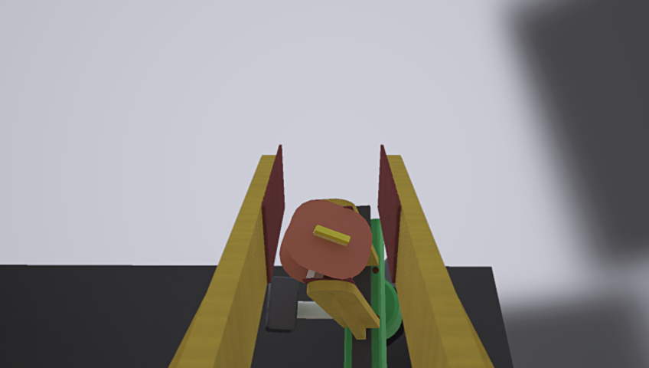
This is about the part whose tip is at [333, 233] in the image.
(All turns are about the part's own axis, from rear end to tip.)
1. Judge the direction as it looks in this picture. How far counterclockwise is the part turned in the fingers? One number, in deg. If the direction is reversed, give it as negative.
-14
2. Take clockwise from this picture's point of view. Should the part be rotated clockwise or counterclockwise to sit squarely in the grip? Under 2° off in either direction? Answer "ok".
counterclockwise
